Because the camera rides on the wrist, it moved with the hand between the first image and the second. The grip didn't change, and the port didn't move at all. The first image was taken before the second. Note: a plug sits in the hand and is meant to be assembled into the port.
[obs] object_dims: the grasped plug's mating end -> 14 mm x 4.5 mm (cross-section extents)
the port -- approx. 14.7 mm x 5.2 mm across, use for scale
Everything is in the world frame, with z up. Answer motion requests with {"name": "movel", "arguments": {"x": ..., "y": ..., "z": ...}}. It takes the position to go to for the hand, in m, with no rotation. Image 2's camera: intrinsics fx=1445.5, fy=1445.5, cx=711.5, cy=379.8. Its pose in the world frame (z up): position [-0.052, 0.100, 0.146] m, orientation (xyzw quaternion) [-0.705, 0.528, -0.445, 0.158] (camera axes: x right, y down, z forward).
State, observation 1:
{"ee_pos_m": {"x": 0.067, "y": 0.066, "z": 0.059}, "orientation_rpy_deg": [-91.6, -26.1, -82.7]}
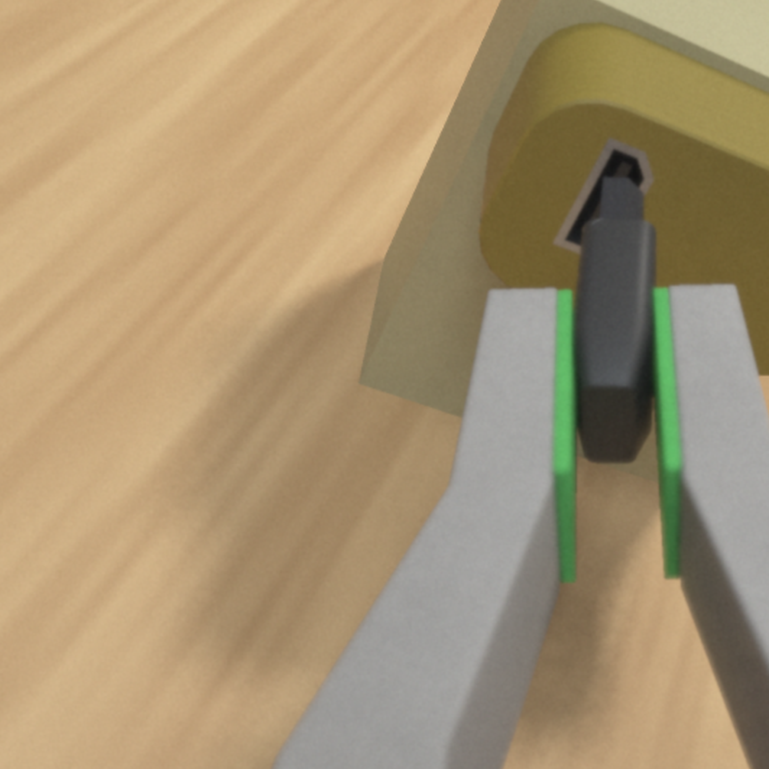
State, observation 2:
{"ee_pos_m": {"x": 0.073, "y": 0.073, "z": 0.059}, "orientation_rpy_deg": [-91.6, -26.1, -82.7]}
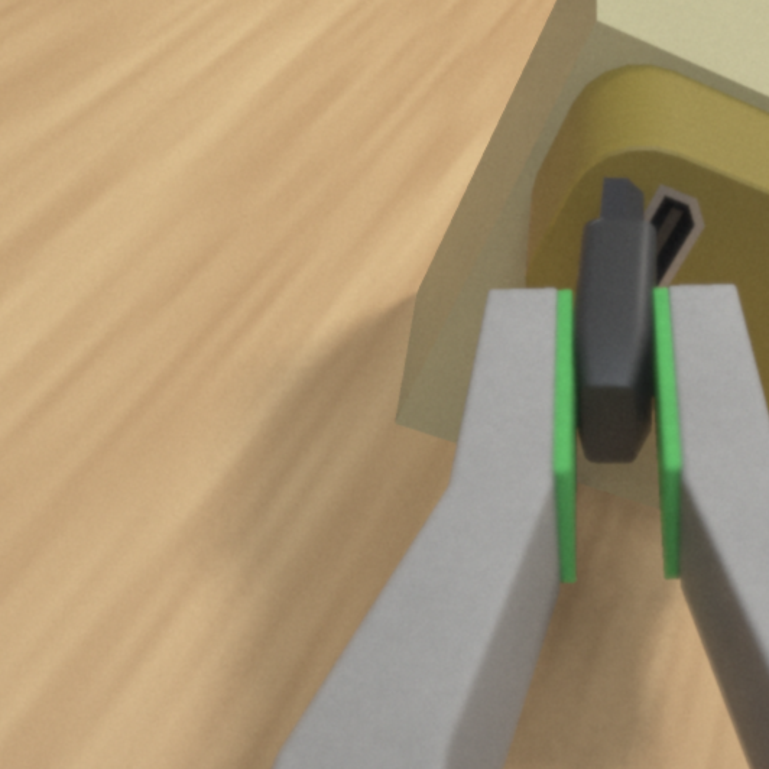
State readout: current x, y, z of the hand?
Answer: {"x": 0.073, "y": 0.073, "z": 0.059}
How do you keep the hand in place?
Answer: {"name": "movel", "arguments": {"x": 0.073, "y": 0.073, "z": 0.059}}
